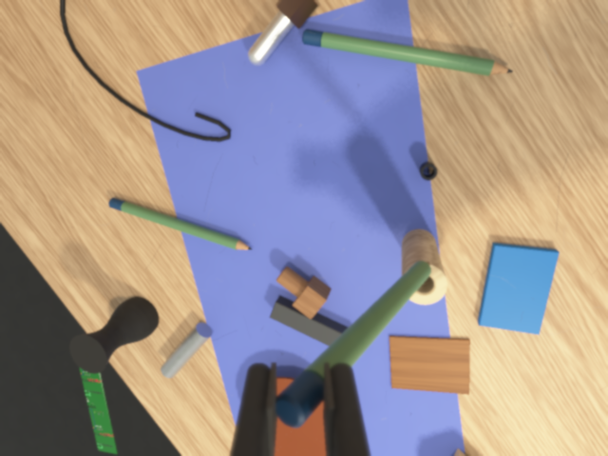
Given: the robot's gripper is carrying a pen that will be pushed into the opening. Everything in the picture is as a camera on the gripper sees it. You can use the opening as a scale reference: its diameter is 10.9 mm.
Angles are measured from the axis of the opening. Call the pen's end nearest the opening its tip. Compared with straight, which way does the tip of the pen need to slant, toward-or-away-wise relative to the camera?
Toward the camera
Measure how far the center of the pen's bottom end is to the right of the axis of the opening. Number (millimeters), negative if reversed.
+4
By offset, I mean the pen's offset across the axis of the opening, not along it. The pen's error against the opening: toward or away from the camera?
Toward
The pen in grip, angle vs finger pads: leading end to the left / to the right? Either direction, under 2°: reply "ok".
right
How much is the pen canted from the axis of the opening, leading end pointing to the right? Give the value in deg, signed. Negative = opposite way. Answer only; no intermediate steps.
+18
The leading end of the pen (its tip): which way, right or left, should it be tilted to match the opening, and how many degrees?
Left, 18°
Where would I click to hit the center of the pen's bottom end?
(428, 262)
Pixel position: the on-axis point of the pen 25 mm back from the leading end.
(414, 277)
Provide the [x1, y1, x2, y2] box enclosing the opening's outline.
[413, 275, 434, 293]
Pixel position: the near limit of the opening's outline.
(422, 275)
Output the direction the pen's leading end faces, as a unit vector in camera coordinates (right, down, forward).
[0.54, -0.22, 0.81]
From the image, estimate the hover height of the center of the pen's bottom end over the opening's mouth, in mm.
2 mm
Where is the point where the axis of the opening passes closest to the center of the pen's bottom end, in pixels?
(424, 285)
